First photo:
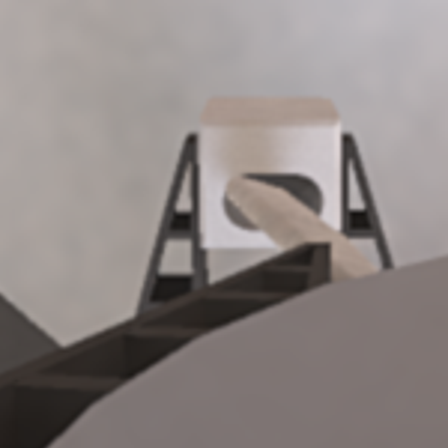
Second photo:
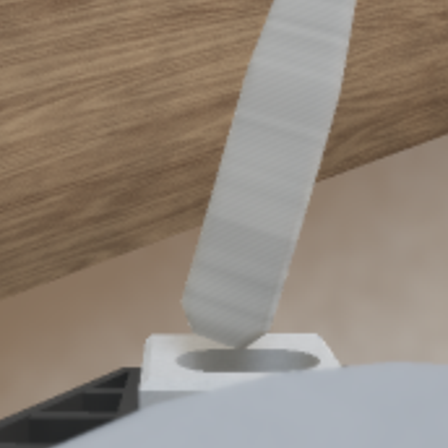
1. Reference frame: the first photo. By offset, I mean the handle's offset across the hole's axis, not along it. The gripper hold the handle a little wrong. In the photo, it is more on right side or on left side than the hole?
Left side
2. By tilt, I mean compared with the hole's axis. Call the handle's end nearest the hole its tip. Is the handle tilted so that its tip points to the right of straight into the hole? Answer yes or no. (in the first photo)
no
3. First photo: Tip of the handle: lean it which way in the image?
Right
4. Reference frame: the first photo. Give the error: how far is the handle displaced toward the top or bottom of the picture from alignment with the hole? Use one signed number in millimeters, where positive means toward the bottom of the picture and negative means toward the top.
-3 mm
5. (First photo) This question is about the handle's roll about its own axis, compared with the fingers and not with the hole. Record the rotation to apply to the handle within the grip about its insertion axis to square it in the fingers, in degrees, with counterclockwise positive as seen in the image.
+20°
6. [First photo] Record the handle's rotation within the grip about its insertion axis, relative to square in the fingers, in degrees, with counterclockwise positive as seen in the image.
-20°
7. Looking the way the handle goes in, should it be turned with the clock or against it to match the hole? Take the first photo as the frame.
Against it
